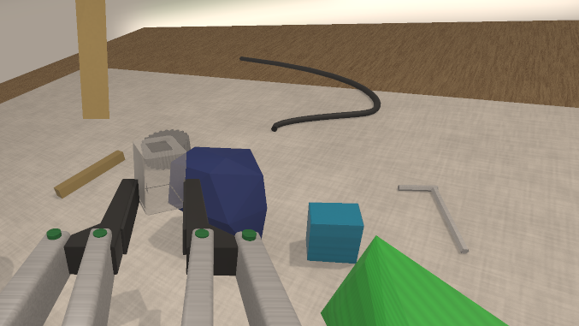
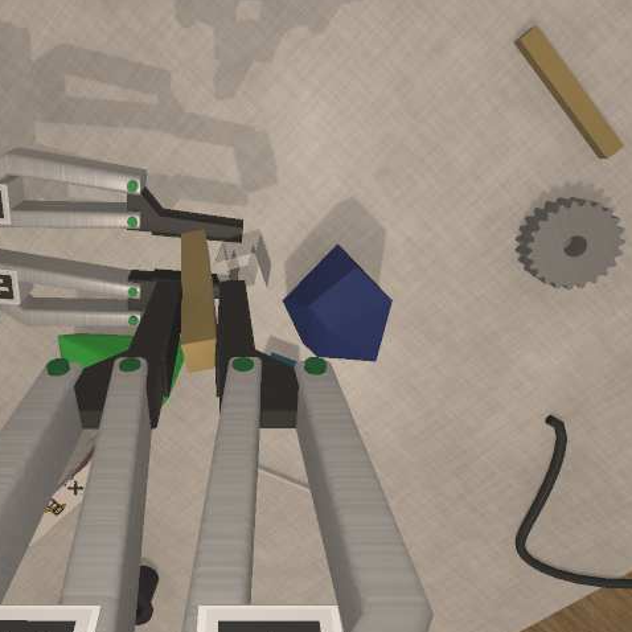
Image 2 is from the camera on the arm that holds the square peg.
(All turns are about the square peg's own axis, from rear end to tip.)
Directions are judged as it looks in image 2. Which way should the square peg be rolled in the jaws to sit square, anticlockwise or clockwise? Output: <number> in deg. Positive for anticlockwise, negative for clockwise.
-8

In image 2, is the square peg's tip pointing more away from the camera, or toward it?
away
